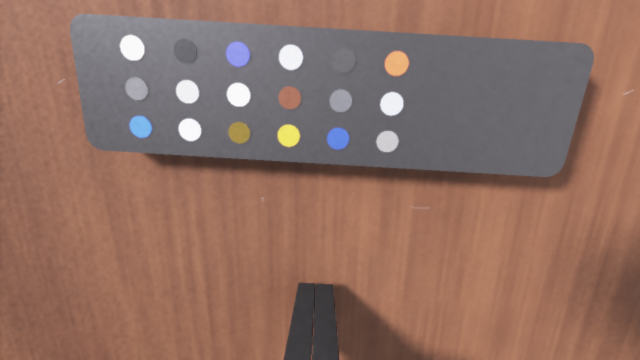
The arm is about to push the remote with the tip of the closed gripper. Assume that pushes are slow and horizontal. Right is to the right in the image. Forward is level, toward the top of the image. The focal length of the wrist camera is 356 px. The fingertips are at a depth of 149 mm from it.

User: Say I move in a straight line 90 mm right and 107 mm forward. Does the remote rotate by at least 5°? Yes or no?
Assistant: Yes
